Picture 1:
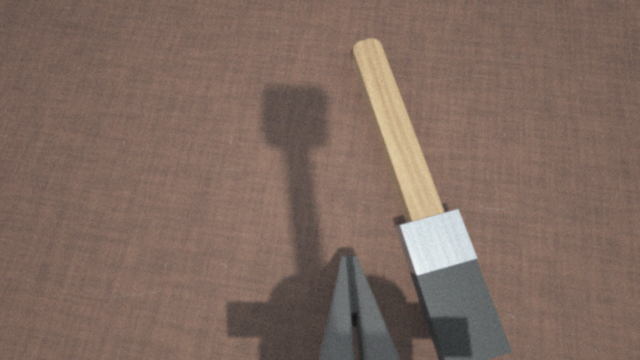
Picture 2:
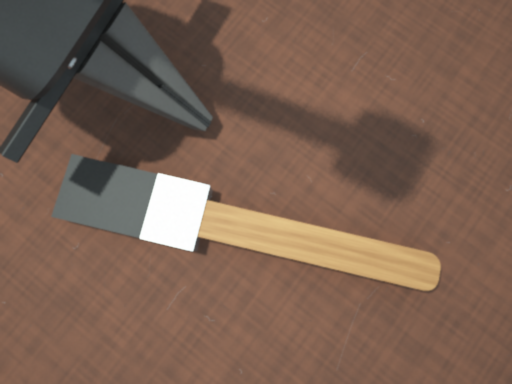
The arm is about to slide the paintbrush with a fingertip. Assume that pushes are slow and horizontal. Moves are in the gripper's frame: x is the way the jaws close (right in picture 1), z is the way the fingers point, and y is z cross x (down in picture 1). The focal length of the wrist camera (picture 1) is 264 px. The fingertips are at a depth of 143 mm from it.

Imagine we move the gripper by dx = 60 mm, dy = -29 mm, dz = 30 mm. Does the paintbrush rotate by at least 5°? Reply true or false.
true

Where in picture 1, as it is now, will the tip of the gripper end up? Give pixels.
(451, 186)
